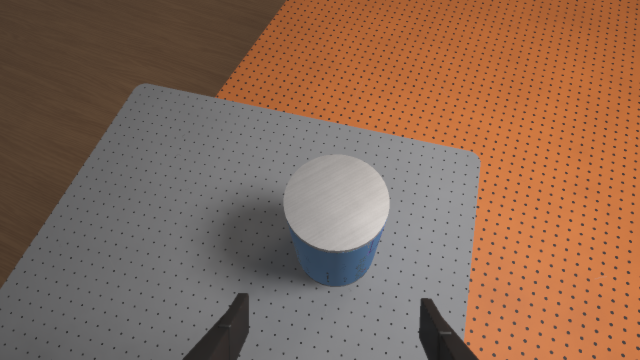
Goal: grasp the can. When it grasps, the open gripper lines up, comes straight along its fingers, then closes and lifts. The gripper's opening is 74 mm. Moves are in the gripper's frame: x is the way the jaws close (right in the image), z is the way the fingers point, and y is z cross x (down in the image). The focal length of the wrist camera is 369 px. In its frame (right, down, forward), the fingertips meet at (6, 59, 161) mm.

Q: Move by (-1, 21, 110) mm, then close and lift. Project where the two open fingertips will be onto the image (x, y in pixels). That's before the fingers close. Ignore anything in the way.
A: (282, 268) and (383, 270)

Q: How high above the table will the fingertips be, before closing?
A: 72 mm

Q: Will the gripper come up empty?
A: Yes.

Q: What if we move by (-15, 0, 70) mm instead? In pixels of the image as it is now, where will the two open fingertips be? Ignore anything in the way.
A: (252, 259) and (370, 262)
